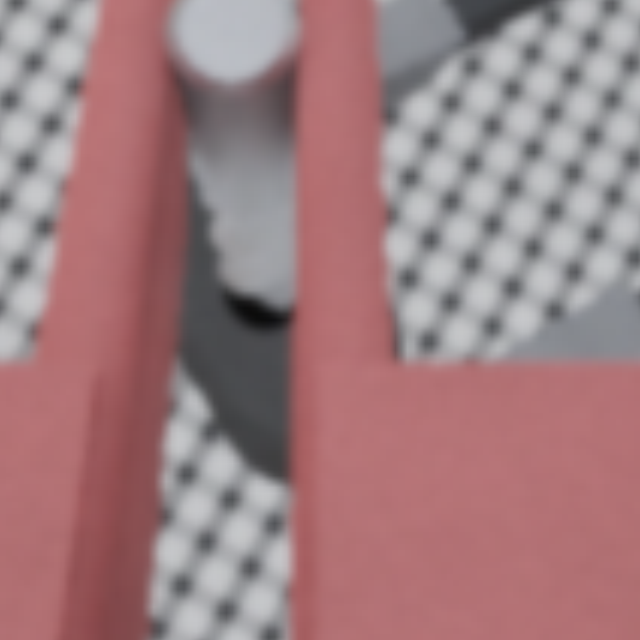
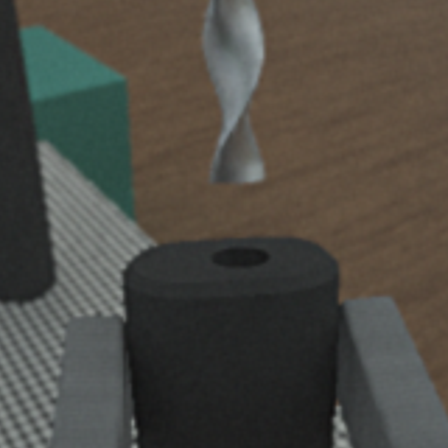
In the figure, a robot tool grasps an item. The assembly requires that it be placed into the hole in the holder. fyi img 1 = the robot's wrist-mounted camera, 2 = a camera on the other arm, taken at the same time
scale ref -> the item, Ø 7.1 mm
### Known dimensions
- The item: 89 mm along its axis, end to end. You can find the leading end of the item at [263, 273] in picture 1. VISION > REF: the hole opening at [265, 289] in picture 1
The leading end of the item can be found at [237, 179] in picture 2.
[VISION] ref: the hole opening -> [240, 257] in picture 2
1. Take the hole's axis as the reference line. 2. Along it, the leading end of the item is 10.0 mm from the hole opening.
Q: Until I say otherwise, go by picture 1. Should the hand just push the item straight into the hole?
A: Yes. It's lined up and straight, so push it straight in.
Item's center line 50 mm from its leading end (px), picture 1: [249, 163]
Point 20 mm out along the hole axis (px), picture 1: [261, 255]
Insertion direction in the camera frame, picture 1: [0.00, 0.23, 0.97]
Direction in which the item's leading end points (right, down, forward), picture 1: [0.00, 0.23, 0.97]
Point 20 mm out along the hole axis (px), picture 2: [235, 98]
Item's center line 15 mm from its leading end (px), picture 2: [233, 56]
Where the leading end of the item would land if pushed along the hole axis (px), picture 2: [239, 257]
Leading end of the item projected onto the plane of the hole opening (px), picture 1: [265, 290]
